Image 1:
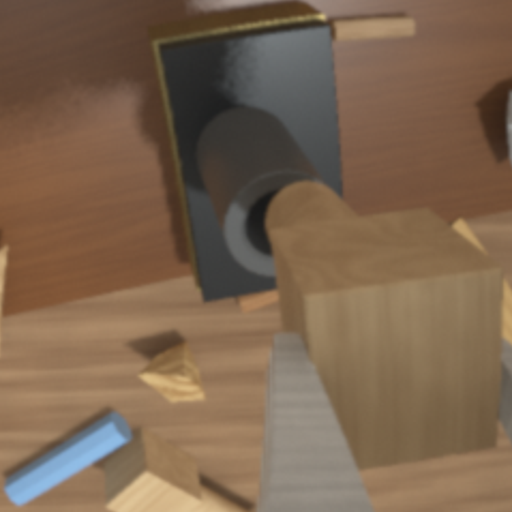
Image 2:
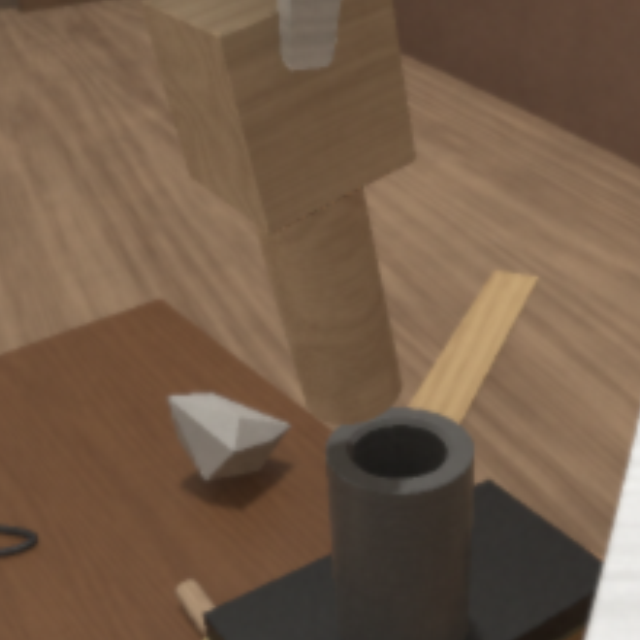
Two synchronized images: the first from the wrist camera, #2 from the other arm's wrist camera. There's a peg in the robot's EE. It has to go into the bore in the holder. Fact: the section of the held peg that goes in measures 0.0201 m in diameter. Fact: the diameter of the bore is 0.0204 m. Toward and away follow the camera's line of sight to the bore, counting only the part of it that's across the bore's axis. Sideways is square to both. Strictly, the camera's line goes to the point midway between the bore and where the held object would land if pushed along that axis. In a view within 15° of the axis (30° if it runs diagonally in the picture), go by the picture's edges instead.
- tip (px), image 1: [306, 221]
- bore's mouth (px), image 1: [282, 226]
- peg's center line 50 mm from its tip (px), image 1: [354, 291]
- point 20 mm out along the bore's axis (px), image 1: [301, 263]
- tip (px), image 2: [353, 389]
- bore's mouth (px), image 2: [399, 446]
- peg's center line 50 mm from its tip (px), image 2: [301, 175]
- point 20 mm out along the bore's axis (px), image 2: [399, 365]
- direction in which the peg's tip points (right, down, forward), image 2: [0.08, 0.71, 0.70]
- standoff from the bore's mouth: 16 mm
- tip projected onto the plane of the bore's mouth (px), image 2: [356, 456]
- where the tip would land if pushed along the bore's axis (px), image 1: [290, 193]
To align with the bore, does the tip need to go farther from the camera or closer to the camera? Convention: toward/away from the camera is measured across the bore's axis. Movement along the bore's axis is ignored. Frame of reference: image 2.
farther
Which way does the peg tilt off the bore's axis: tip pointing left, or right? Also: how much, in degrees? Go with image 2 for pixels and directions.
right, 9 degrees
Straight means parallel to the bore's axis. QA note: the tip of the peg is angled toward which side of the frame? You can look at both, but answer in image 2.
Right
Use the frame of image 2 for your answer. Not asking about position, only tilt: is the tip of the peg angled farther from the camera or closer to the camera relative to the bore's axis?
farther
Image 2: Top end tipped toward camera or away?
toward
